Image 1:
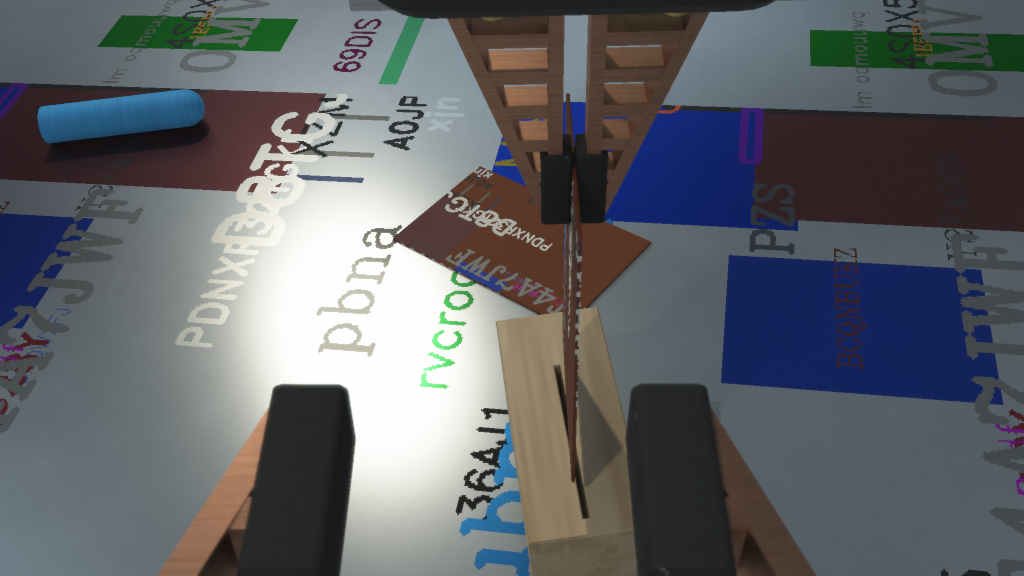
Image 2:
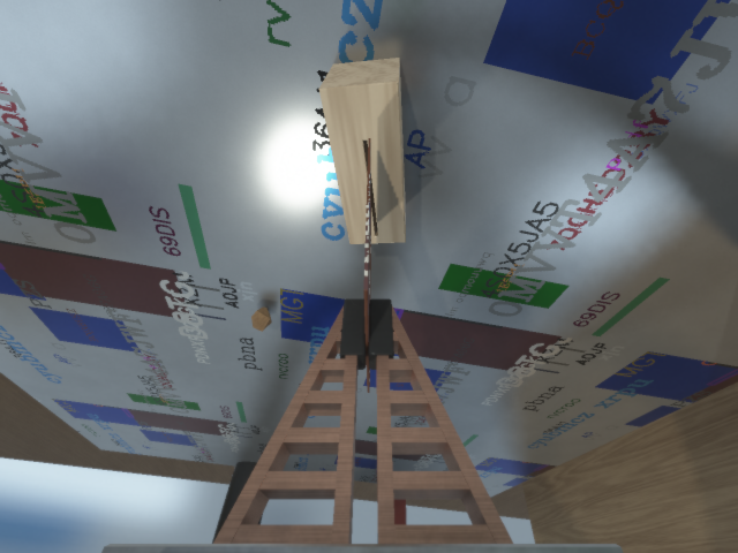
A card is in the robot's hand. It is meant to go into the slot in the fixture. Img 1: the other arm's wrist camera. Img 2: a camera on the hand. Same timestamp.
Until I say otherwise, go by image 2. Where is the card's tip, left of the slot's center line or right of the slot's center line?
Left

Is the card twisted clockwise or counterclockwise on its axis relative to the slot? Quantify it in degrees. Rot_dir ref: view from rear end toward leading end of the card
Clockwise, 6 degrees

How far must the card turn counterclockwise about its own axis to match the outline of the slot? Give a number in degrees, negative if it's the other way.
+6

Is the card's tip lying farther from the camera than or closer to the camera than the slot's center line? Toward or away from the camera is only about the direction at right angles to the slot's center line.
Closer

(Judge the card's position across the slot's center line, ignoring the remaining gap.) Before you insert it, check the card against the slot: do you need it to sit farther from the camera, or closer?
Farther

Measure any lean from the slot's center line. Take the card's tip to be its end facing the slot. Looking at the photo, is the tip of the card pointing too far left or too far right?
It's pointing too far left.

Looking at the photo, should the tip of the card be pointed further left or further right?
It should be pointed further right.

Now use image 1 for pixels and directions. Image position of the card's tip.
[568, 404]

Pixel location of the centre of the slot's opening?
[570, 436]

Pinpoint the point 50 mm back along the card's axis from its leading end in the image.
[571, 275]

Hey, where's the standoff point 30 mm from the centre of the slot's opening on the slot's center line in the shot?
[565, 366]

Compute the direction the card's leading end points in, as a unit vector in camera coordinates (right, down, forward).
[0.02, 0.72, 0.70]

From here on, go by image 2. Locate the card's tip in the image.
[370, 194]

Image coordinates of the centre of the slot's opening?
[371, 194]

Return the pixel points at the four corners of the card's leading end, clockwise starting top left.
[368, 141], [370, 141], [371, 236], [369, 236]

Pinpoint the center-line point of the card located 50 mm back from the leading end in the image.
[368, 266]

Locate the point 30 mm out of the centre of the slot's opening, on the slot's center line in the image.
[366, 230]

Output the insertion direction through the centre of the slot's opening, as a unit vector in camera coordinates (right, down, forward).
[0.06, -0.71, 0.71]

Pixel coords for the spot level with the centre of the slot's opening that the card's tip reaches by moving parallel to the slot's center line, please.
[371, 185]

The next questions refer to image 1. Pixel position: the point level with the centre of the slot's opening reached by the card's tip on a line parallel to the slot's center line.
[569, 423]
